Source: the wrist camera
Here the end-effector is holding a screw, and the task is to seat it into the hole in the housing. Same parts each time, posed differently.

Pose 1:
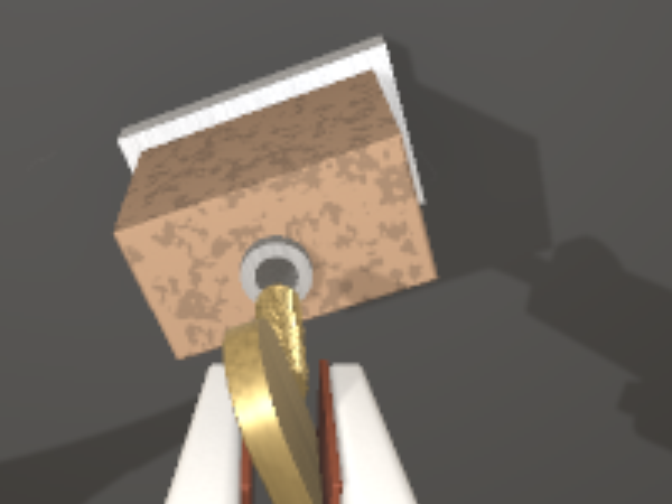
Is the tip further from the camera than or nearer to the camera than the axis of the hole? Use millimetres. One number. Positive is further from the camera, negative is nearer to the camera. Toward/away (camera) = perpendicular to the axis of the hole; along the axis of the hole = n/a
-3

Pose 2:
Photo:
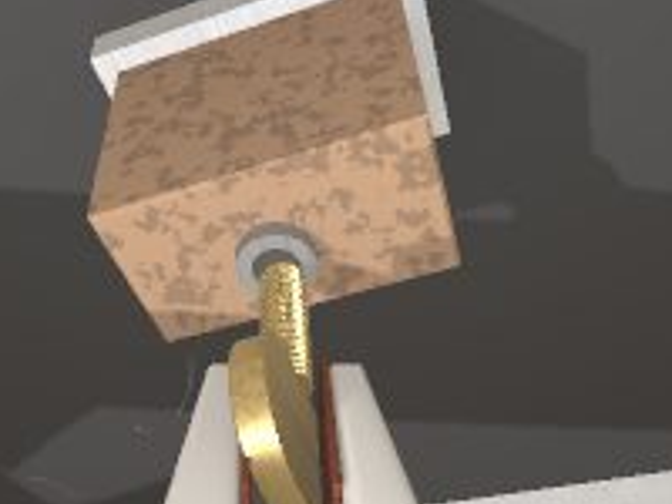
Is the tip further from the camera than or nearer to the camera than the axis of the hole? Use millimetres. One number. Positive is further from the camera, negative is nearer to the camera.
+1

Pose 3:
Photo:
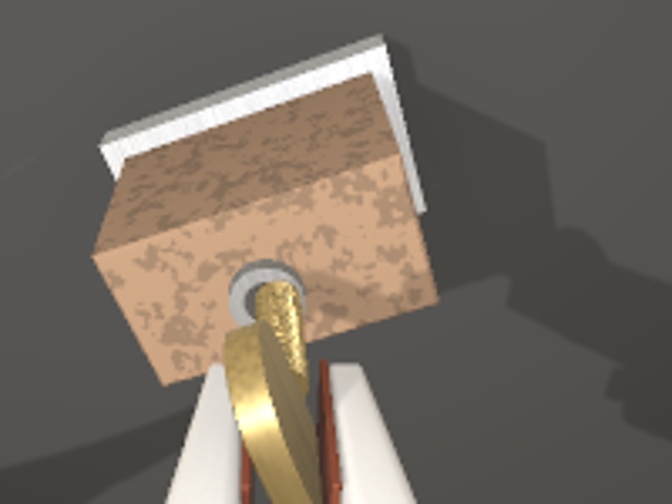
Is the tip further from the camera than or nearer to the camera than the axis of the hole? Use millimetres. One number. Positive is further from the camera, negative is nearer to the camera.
-4

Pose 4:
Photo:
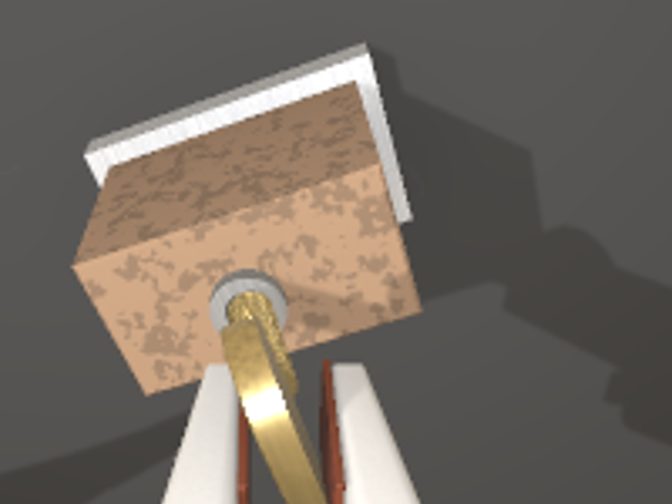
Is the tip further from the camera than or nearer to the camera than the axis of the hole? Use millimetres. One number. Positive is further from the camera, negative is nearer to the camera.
-3

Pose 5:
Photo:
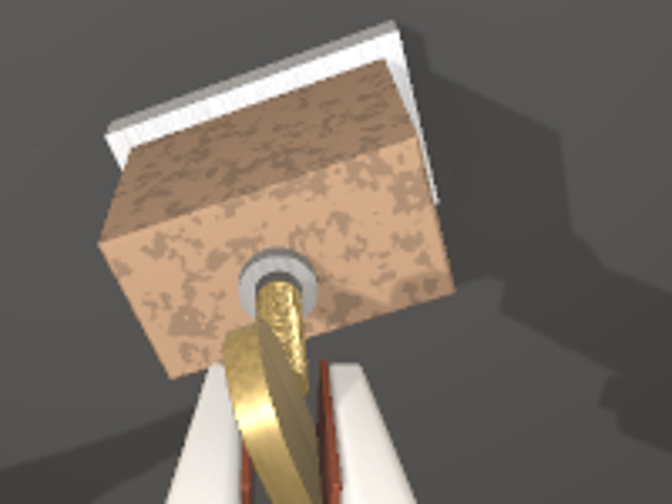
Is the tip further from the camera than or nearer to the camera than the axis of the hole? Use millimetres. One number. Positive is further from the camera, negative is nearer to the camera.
0

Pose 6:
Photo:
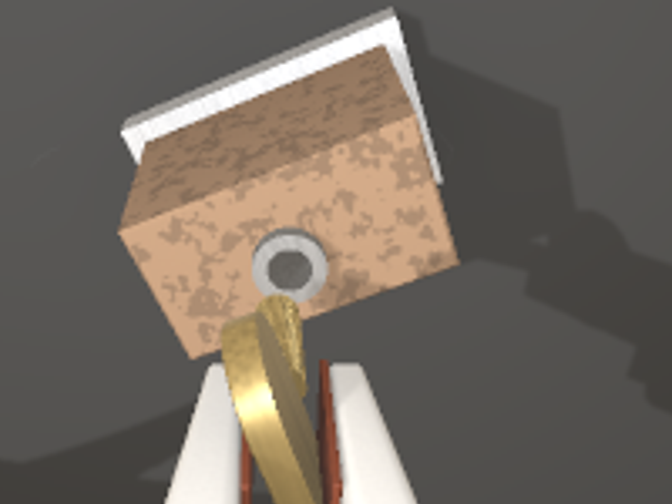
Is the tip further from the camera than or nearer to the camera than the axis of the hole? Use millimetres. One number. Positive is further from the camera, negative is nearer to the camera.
+2

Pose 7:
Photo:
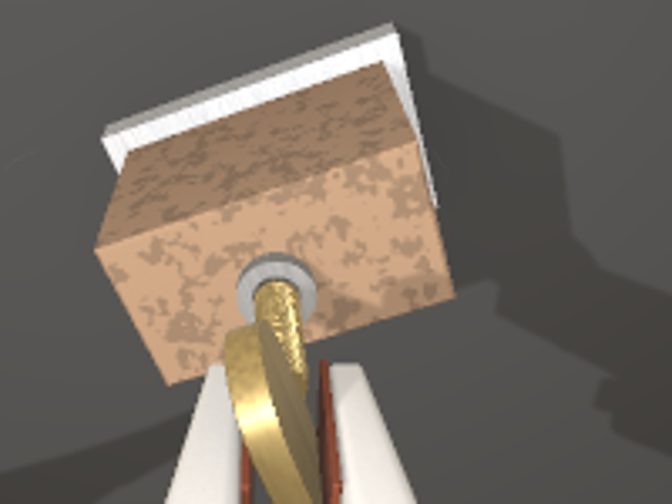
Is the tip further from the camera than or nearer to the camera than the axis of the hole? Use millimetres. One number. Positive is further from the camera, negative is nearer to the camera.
0

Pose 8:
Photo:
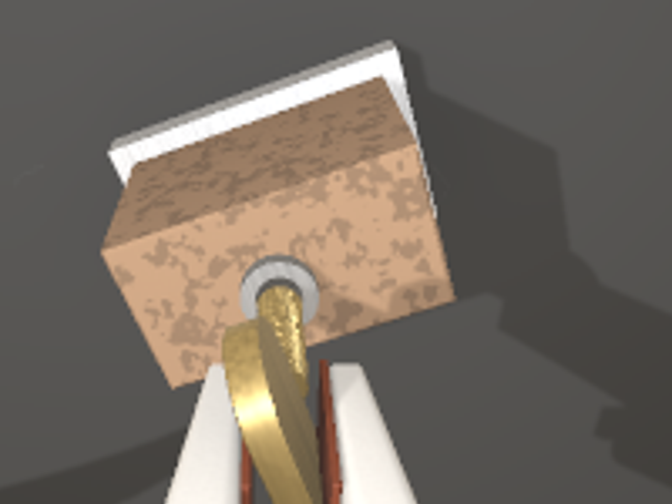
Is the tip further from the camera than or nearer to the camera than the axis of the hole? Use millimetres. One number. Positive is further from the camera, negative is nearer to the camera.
0
